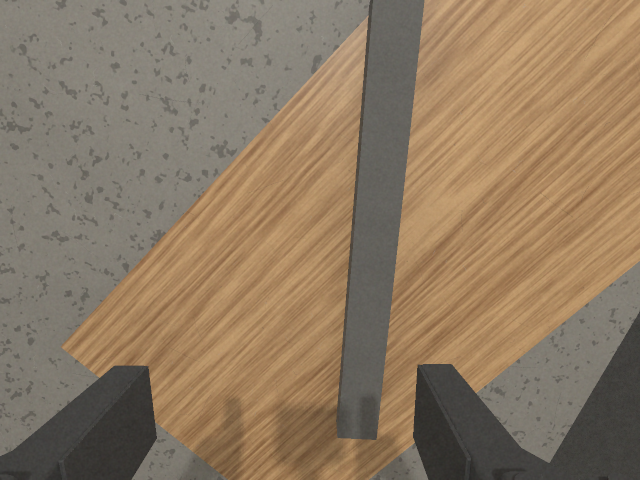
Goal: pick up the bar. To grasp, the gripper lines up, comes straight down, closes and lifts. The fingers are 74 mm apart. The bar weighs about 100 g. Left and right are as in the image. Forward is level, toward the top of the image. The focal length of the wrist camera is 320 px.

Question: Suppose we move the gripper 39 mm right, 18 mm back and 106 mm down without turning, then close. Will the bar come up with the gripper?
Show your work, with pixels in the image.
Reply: Open fingertips: (306, 309) and (425, 308)
Their height above the table: 19 mm
Way in: clear.
Between the pads: nothing. They close 3 mm short of it.
Answer: No.

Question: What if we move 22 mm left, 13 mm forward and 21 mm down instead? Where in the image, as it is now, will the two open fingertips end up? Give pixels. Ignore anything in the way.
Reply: (115, 326) and (335, 325)

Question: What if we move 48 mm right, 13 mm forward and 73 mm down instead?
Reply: (321, 278) and (470, 277)

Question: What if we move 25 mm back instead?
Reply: (161, 477) and (410, 476)

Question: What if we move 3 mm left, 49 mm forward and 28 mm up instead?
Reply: (17, 258) and (460, 257)

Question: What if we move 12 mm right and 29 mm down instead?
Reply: (225, 348) and (424, 347)

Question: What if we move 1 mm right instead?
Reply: (155, 402) and (417, 401)
